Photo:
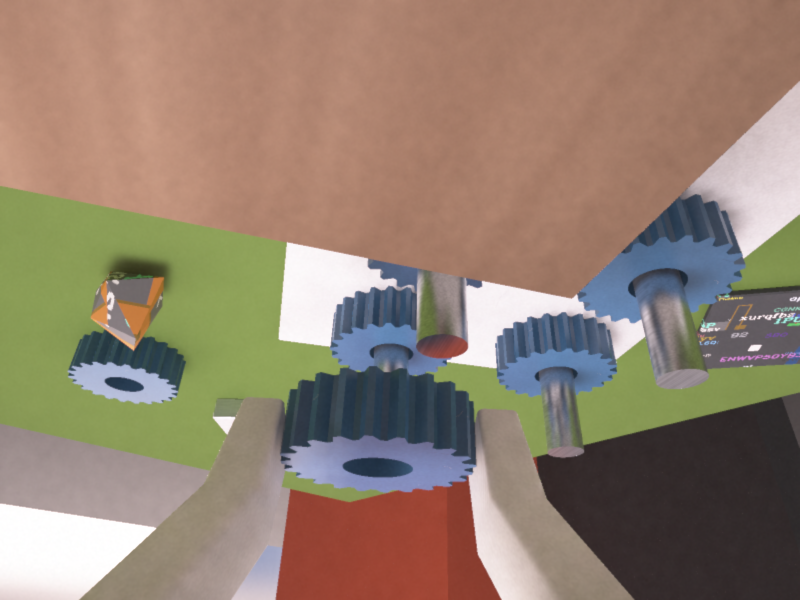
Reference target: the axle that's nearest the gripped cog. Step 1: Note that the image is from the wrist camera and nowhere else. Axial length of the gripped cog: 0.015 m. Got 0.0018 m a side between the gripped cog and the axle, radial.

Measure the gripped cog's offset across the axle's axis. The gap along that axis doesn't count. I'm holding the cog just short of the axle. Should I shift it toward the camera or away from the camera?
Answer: I should shift it toward the camera.
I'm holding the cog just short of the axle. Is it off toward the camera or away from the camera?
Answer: It's off away from the camera.
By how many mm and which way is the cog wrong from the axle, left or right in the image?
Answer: 14.9 mm left
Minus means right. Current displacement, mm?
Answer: 14.9 mm
